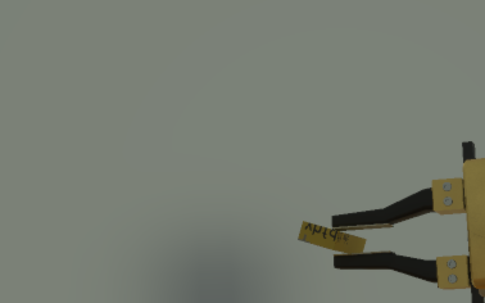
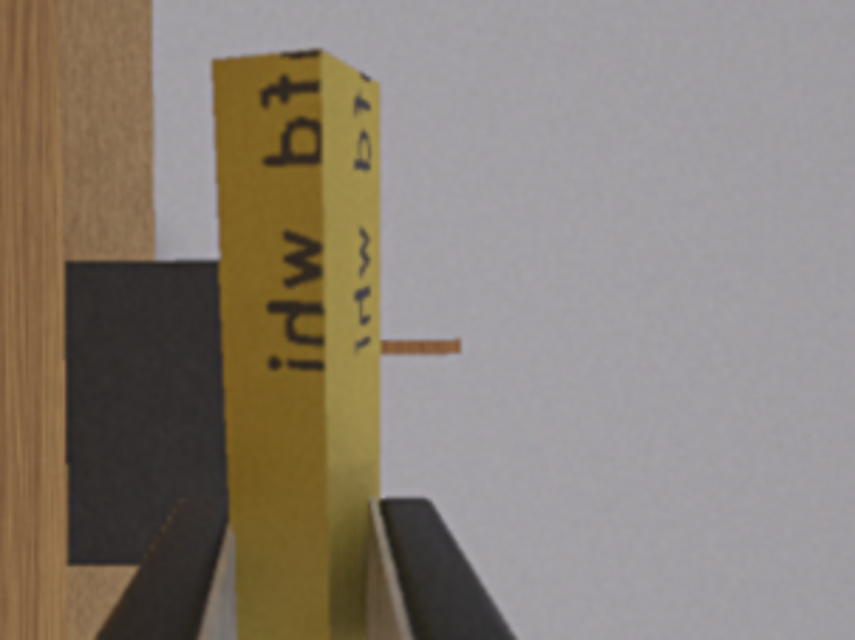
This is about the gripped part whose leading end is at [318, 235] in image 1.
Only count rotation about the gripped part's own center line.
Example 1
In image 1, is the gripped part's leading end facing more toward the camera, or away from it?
Toward

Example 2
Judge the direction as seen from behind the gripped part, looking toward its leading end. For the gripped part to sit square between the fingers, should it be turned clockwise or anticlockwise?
Clockwise
